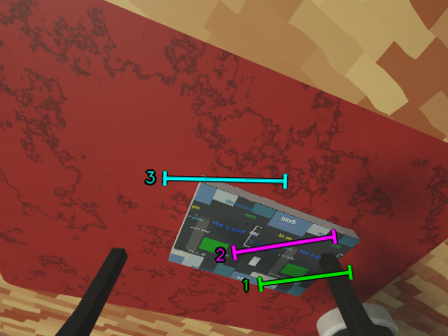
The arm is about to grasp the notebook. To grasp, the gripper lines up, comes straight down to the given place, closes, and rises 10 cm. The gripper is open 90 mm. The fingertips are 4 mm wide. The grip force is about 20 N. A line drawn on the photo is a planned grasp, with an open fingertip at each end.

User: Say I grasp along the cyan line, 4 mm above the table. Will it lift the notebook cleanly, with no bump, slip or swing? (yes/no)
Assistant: no
